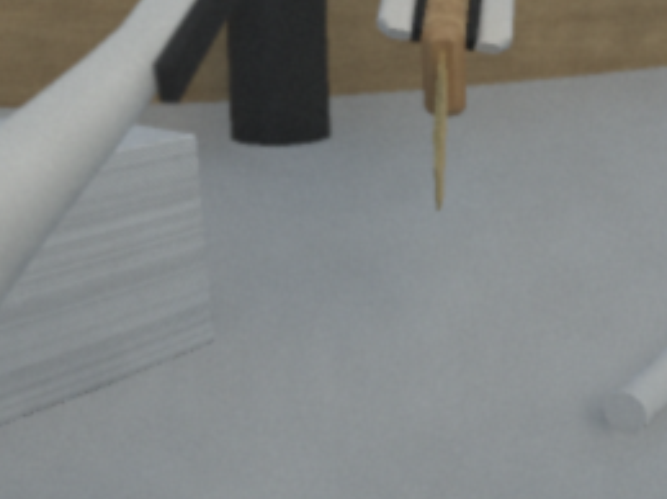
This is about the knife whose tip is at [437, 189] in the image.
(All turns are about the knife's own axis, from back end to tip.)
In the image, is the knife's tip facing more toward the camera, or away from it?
toward

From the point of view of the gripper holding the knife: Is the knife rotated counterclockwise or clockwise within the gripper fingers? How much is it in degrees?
clockwise, 11°

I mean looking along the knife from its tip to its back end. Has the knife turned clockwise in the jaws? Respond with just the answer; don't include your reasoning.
no
